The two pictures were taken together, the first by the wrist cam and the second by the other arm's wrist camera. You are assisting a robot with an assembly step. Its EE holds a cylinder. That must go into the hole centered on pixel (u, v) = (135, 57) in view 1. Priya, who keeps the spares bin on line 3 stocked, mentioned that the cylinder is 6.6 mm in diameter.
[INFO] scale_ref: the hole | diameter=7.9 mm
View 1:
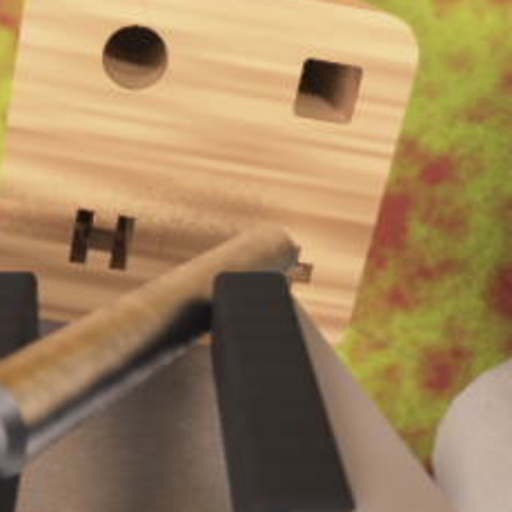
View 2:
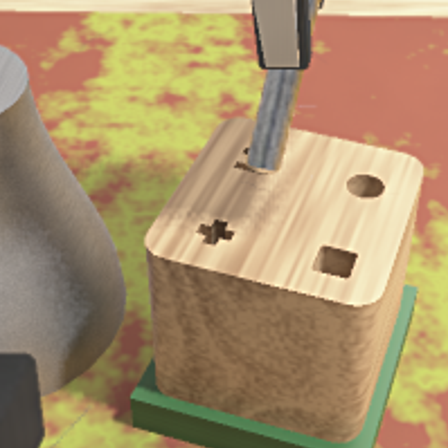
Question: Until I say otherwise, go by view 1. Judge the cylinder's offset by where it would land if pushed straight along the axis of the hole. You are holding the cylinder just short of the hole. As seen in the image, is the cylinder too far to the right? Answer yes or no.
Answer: Yes
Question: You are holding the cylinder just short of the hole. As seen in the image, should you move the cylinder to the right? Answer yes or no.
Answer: No
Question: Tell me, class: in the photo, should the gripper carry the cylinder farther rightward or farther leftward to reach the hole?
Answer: It should carry it farther leftward.
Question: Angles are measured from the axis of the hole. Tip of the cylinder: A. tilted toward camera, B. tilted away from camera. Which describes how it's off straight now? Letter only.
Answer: B
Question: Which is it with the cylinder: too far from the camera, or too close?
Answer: Too far from the camera, 23 mm.
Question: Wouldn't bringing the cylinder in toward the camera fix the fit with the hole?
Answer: Yes
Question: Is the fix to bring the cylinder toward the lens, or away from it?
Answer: Toward the lens, 23 mm.
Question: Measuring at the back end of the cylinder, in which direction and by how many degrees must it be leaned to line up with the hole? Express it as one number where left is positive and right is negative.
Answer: -26.0°
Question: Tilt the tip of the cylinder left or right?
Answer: Left
